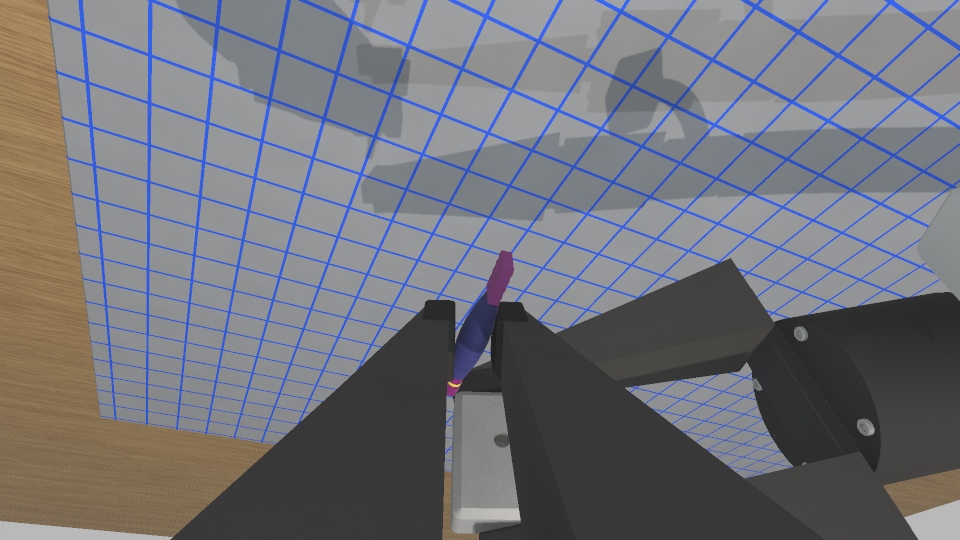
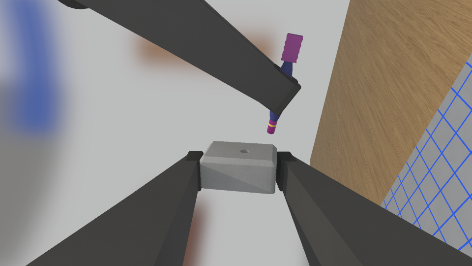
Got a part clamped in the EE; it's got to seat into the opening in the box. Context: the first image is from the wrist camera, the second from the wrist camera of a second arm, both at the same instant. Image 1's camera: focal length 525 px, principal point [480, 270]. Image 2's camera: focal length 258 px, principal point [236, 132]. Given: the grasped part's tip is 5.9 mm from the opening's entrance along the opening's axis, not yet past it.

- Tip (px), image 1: [450, 390]
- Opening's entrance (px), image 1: [502, 439]
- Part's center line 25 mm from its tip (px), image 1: [473, 338]
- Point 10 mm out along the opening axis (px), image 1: [505, 426]
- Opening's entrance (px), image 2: [244, 151]
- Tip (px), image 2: [270, 132]
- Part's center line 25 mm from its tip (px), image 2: [280, 93]
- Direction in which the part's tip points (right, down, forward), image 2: [-0.14, 0.82, 0.55]
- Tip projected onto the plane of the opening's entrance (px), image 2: [270, 141]
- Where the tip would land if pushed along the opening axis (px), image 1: [449, 399]
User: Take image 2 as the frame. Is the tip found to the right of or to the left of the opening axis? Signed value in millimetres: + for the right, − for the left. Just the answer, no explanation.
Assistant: +14
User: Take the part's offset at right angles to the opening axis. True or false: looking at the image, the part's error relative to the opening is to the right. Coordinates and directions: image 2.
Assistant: True
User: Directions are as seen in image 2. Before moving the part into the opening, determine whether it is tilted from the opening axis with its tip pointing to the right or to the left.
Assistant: Left
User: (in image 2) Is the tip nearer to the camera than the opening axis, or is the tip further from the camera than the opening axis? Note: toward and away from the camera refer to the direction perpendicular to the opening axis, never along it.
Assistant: Further
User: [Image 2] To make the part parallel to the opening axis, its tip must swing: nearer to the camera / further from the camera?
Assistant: Nearer
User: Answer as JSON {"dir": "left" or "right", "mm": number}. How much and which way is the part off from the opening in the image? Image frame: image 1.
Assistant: {"dir": "left", "mm": 18}
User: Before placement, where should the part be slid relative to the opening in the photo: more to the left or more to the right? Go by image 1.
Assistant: It should be slid more to the right.
